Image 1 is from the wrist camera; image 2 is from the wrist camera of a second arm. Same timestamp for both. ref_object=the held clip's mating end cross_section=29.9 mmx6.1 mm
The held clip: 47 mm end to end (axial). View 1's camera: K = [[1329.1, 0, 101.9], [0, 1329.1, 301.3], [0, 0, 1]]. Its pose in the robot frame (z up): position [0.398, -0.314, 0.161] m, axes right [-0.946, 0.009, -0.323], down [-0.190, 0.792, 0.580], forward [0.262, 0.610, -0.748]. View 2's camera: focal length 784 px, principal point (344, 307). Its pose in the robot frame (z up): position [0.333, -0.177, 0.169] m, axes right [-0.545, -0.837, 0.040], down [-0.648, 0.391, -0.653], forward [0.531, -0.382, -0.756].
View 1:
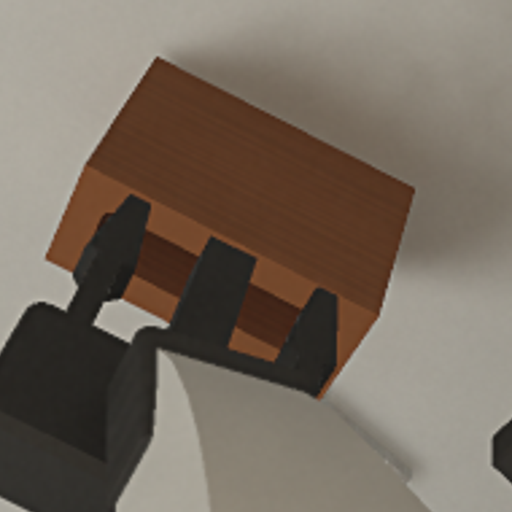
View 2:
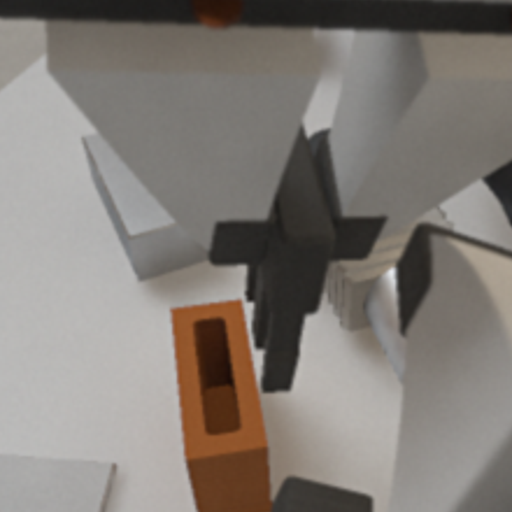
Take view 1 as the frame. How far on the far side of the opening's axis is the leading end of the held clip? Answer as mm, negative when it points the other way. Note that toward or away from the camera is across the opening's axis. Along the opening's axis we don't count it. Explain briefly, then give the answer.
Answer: View 1: tip at (223, 264), opening at (205, 286)
View 2: tip at (267, 339), opening at (215, 372)
Let g be the gap along the axis, d the offset away from view 1's camera, and s the offset to the right in view 1
s ≈ 0.9 mm
In view 1 it looks -3.1 mm out along the axis: 0.63 g + 0.78 d = -3.1
In view 2 it looks 11.5 mm across the axis (right is positive): -1.0 d + 0.06 s = 11.5
Solving: g = 9.3 mm, d = -11.4 mm
Answer: -11.4
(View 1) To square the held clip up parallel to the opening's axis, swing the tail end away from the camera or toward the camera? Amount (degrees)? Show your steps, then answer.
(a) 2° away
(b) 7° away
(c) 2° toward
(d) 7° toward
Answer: If it were straight, the held clip would be seen about 38° from end-on
It's seen about 31° from end-on
Its tail end leans 38 - 31 = 7° toward the camera, so its tip points away from the camera
Answer: b
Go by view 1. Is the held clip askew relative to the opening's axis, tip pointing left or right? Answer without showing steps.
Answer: Left
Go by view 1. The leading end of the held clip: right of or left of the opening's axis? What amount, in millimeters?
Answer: Right, 0.9 mm
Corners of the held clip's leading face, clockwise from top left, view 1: (129, 192), (340, 296), (316, 335), (110, 233)
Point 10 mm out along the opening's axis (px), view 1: (183, 333)
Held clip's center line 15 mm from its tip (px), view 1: (198, 333)
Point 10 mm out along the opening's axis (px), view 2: (211, 344)
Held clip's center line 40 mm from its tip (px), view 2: (287, 197)
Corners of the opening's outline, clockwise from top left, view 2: (191, 320), (224, 316), (242, 430), (205, 436)
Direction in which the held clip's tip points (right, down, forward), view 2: [-0.16, 0.64, 0.75]
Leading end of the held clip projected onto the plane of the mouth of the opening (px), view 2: (268, 365)
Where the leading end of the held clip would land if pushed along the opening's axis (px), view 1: (243, 222)
